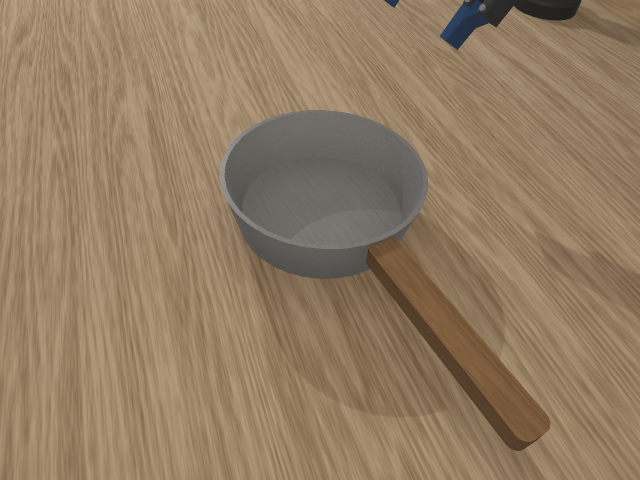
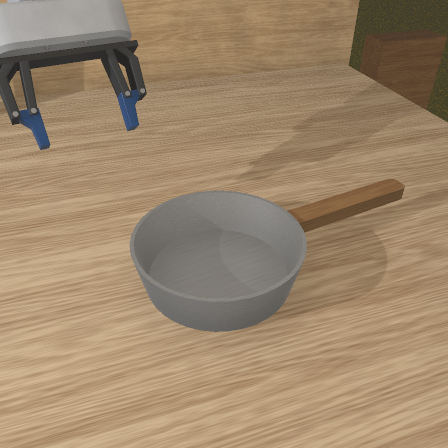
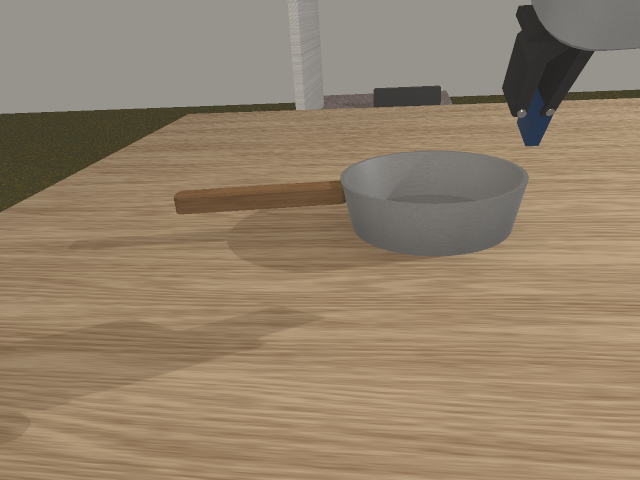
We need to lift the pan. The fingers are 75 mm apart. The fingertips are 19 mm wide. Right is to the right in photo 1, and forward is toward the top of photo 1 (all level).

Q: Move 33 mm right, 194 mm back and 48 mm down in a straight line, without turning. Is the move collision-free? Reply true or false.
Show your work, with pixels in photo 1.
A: Path of the gripper's tip: [415, 21] to [491, 237]
Height above the table: 104 mm to 56 mm
Nothing is in the way.
Answer: true
